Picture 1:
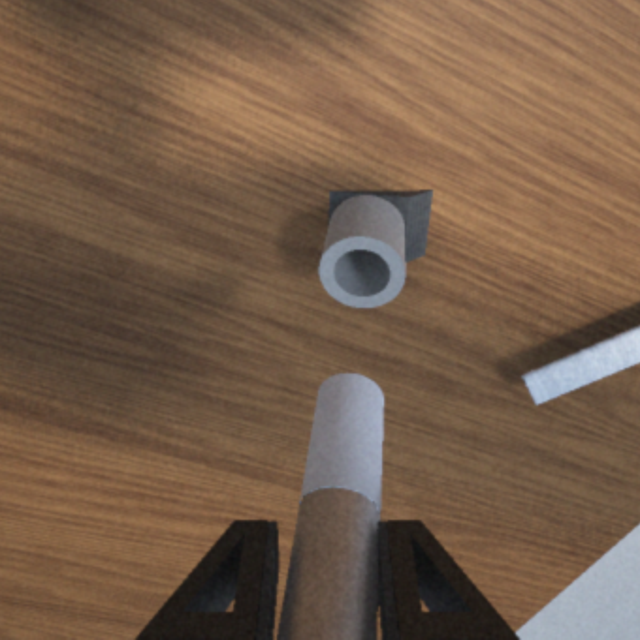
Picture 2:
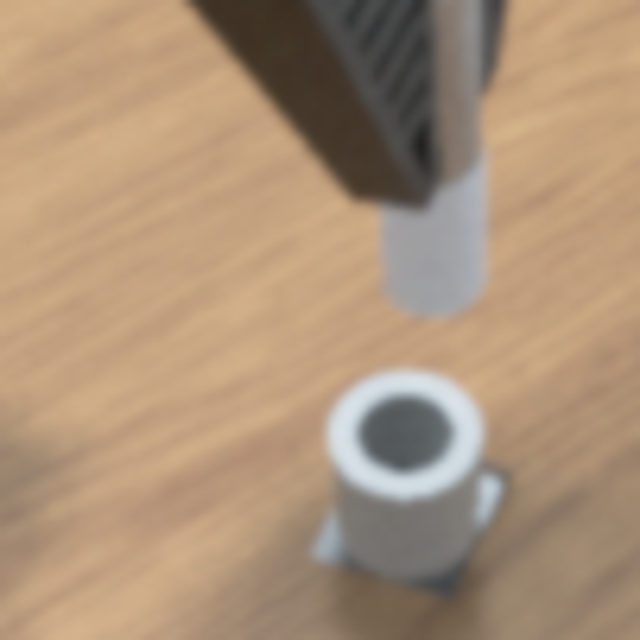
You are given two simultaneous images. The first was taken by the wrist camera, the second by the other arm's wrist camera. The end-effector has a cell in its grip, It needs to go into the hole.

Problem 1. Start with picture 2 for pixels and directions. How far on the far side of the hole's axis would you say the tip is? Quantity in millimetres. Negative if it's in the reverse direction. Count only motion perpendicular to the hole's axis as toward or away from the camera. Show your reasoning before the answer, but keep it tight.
Picture 2: tip at (433, 281), hole at (405, 433)
Picture 1: tip at (350, 396), hole at (361, 273)
Let g be the gap along the axis, d the offset away from picture 2's camera, and s the offset to the right in picture 2
s ≈ 3.5 mm
In picture 2 it looks 15.7 mm out along the axis: 0.58 g + 0.82 d - 0.01 s = 15.7
In picture 1 it looks 19.5 mm out along the axis: 0.58 g - 0.33 d + 0.75 s = 19.5
Solving: g = 28.5 mm, d = -1.0 mm
Answer: -1.0
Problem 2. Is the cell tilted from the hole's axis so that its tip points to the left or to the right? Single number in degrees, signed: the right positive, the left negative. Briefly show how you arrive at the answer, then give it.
Tip at (433, 281)
10 mm back along its center line: (431, 216)
If it were straight, that would be at (432, 217)
The difference has a component of 1.5 px to the left
At about 9.99 px/mm, that's 1.5 / 9.99 = 0.2 mm
Its rear end leans asin(0.2 / 10) = 1° that way, so its tip points to the right
Answer: 1
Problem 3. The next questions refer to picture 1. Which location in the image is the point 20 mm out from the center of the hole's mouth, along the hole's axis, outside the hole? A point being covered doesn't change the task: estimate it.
(354, 340)
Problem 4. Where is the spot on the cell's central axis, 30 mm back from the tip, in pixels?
(330, 601)
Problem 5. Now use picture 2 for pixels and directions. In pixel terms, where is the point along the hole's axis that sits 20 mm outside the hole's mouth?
(401, 325)
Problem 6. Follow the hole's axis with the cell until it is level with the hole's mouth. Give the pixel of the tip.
(435, 439)
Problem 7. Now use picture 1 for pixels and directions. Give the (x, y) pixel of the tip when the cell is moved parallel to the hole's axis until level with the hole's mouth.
(362, 288)
